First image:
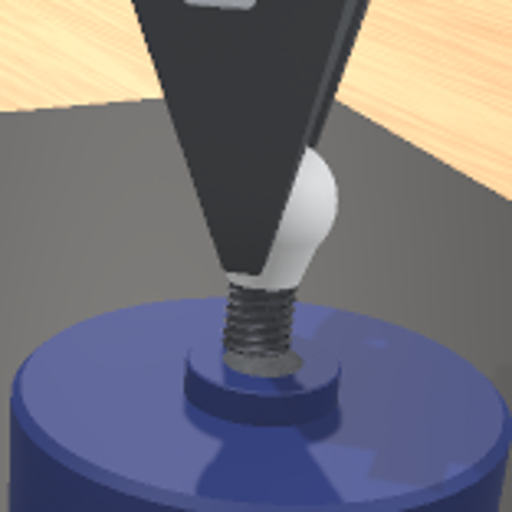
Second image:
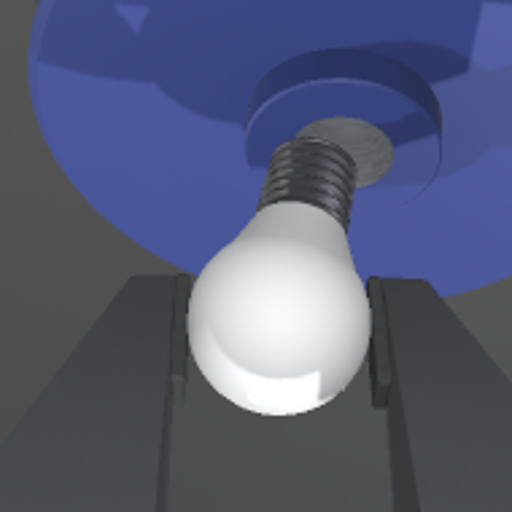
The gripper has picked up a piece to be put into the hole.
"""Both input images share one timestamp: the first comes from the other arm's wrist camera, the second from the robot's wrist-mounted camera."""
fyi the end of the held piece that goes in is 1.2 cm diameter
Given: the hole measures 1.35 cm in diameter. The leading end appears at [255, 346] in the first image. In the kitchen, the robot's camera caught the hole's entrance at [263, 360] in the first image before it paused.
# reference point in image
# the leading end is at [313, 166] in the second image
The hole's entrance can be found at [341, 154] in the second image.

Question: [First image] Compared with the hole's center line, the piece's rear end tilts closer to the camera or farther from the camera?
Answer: Farther
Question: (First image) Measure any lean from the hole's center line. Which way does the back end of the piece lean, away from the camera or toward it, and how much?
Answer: Away from the camera, 6 degrees.
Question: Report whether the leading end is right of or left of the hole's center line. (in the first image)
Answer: Left
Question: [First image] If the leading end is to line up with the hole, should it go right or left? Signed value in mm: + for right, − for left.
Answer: 1.5
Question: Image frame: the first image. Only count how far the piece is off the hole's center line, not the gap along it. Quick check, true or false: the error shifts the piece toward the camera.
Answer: False
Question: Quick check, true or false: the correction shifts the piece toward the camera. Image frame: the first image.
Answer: True
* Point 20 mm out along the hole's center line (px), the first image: [274, 249]
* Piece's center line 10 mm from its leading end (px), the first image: [261, 290]
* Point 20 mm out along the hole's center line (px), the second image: [335, 274]
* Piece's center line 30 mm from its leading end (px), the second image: [271, 354]
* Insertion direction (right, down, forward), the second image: [0.11, -0.70, 0.71]
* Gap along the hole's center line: 0.7 mm
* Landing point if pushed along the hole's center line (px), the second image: [314, 162]
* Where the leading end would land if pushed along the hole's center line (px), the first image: [255, 350]
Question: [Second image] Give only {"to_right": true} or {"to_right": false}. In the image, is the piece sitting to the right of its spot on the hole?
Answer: {"to_right": false}
